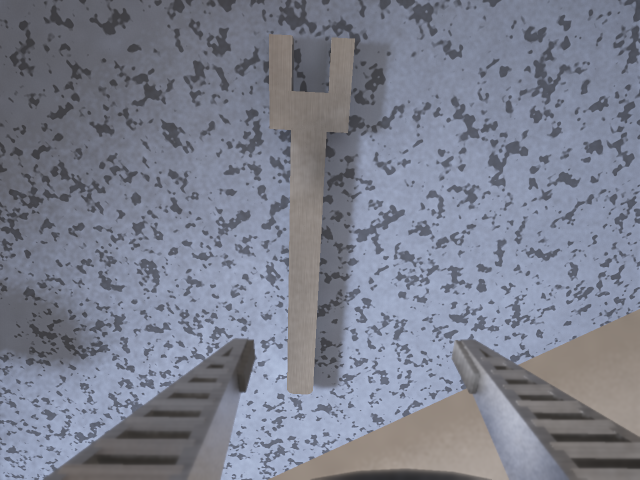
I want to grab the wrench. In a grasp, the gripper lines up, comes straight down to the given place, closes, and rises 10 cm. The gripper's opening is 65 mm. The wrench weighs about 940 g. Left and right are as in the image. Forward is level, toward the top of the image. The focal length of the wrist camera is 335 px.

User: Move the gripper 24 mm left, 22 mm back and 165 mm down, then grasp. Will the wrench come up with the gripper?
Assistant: Yes.
